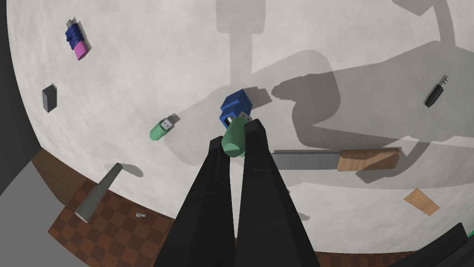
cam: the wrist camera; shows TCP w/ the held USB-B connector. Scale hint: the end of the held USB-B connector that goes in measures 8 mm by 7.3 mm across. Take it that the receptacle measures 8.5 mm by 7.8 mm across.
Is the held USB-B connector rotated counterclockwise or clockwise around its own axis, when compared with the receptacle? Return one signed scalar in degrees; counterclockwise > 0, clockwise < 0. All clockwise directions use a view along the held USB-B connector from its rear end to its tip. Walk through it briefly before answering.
Across its tip, its midline runs from x=238, y=115 to x=249, y=122
Matched to the receptacle, that would run from x=241, y=113 to x=247, y=123
So it's rolled about 27° counterclockwise
Answer: 27
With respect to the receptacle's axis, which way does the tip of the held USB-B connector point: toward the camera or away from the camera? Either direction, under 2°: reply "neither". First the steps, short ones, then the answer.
Tip at x=244, y=118
30 mm back along its center line: x=235, y=142
If it were straight, that would be at x=234, y=148
The difference has a component of 5.1 px toward the camera
At about 1.51 px/mm, that's 5.1 / 1.51 = 3.4 mm
Its rear end leans asin(3.4 / 30) = 7° that way, so its tip points away from the camera
Answer: away
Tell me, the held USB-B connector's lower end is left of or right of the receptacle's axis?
right
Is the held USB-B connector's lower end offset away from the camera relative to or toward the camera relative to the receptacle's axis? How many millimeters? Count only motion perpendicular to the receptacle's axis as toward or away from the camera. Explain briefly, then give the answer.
Tip at x=244, y=118, receptacle at x=230, y=122
Gap along the axis ≈ 2.1 mm
Pushed straight in, it lands at x=244, y=116
Its miss has a component of 9.6 px toward the camera
Scale that way ≈ 1.28 px/mm
Offset = 9.6 / 1.28 = 7.5 mm
Answer: toward, 7.5 mm
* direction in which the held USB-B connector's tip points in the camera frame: [0.18, -0.47, 0.87]
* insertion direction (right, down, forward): [0.19, -0.57, 0.80]
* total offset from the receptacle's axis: 10.6 mm
